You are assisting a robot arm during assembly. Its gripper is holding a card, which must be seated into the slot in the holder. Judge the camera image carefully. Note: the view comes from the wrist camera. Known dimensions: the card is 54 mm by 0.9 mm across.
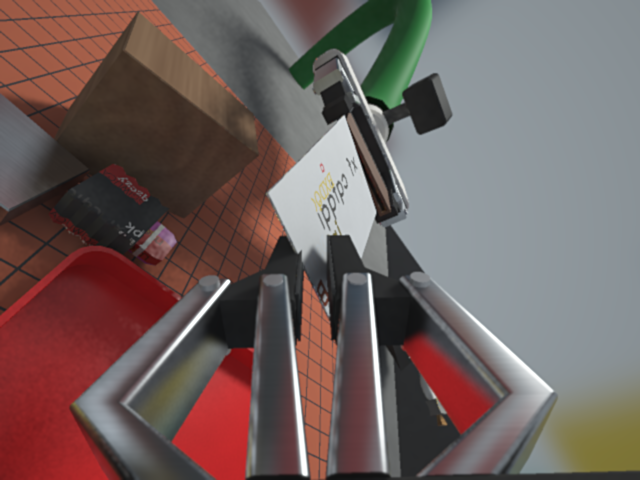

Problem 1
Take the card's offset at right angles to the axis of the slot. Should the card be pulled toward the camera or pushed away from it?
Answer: pushed
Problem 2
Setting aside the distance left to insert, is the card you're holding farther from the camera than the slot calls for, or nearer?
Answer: Nearer
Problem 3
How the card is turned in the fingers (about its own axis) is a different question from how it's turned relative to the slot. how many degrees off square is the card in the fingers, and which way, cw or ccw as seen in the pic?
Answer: 22.3° ccw
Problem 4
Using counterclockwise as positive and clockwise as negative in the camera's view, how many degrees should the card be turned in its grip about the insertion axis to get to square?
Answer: -22.3°
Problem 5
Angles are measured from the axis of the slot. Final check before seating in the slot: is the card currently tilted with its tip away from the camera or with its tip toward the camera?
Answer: It is tilted with its tip 4.6° toward the camera.
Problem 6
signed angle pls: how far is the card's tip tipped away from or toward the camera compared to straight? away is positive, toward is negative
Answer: -4.6°
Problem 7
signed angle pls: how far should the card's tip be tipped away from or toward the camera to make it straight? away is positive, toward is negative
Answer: +4.6°
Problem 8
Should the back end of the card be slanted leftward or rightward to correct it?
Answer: It should be slanted rightward.
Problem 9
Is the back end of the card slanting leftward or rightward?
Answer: It slants leftward.
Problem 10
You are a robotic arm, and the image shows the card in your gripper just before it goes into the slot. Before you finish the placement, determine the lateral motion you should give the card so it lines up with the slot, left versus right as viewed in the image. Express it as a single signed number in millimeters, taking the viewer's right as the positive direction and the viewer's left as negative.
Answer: +2.1 mm
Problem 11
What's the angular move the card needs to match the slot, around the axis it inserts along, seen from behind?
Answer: 7.9 degrees counterclockwise
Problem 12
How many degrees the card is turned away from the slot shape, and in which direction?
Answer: 7.9° clockwise
